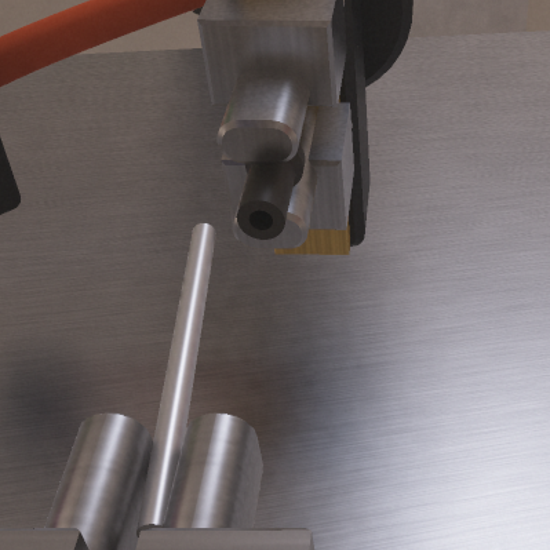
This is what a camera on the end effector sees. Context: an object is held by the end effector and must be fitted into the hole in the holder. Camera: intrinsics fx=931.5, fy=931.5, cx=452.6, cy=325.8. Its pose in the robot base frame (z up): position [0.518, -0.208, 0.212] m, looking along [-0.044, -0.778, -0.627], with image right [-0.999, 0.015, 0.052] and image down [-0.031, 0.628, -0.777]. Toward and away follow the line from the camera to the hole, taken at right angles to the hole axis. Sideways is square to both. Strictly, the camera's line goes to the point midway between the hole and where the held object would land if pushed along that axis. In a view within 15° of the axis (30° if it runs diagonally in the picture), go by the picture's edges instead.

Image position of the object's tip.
(204, 232)

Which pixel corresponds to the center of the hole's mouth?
(260, 220)

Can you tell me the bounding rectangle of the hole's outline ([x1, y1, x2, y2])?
[248, 210, 272, 230]

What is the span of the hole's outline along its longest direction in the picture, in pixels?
24

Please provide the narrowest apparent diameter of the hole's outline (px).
19

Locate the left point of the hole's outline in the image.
(249, 216)

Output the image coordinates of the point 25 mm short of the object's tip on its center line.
(189, 319)

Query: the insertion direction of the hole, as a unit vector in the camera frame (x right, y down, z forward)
[-0.01, -0.66, 0.75]

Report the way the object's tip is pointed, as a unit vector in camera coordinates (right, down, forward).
[-0.10, -0.66, 0.75]

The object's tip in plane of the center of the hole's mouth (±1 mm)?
No

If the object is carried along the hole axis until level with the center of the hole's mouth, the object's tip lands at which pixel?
(216, 194)

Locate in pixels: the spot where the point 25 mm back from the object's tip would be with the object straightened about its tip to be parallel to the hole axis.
(176, 319)

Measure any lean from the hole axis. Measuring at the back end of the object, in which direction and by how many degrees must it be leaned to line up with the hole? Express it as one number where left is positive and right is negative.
+5°

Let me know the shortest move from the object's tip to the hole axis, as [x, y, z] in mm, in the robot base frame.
[-8.3, -0.2, -5.9]

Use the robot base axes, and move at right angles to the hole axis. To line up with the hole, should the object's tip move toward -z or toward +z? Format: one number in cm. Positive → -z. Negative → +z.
+0.59

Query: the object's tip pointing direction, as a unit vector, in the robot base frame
[0.09, -1.00, 0.04]

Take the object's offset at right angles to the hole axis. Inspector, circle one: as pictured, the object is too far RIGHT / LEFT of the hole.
Left

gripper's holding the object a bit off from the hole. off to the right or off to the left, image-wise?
to the left

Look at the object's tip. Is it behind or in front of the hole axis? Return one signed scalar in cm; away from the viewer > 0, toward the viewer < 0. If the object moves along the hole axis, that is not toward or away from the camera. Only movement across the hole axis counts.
-0.30

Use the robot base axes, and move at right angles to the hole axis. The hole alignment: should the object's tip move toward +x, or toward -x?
-x
